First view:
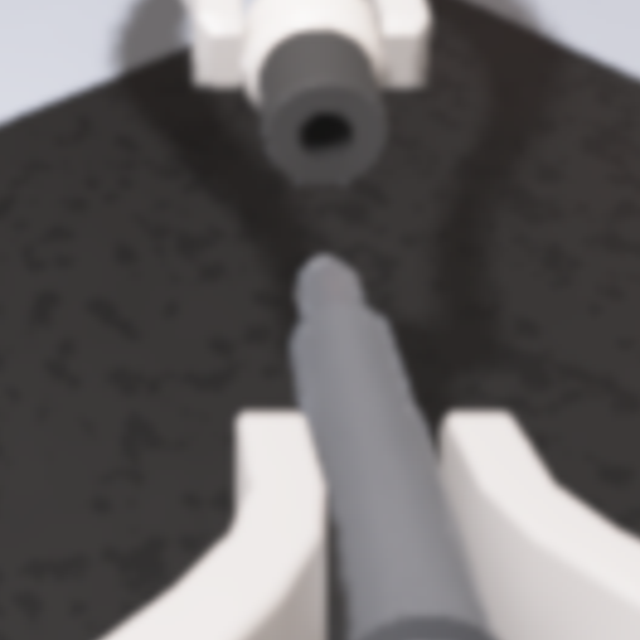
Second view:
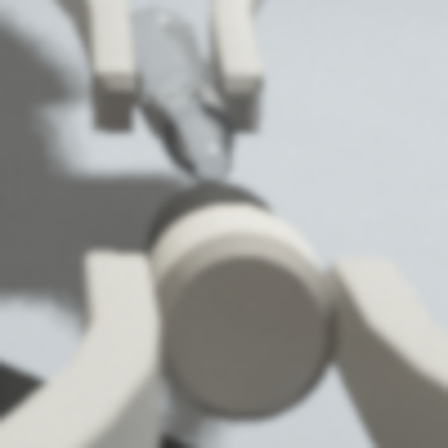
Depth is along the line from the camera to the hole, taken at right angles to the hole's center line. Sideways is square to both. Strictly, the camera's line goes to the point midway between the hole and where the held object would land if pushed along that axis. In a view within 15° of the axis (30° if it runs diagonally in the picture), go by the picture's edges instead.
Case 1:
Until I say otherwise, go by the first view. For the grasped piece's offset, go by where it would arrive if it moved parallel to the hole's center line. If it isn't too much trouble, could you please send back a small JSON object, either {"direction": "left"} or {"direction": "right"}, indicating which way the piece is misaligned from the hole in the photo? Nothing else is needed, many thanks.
{"direction": "left"}

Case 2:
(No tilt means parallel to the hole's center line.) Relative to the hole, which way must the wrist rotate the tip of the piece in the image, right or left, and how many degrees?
Right, 3 degrees

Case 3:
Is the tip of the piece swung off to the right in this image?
No.

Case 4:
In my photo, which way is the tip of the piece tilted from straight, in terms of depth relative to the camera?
Away from the camera

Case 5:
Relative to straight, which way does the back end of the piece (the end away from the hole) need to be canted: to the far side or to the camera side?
Far side

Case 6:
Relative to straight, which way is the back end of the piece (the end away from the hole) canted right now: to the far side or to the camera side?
Camera side

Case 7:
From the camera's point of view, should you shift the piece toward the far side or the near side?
The far side

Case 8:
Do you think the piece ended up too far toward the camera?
Yes
